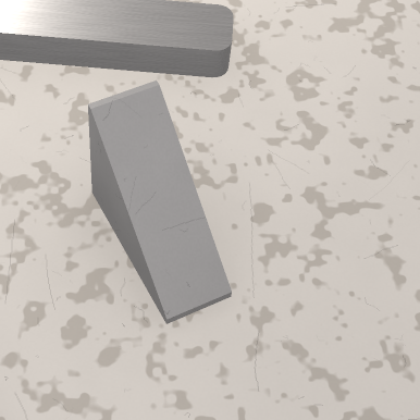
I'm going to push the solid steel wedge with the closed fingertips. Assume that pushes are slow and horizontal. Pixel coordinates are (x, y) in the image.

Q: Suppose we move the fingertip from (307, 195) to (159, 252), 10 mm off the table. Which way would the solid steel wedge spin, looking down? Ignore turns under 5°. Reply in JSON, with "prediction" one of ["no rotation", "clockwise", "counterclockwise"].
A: {"prediction": "clockwise"}
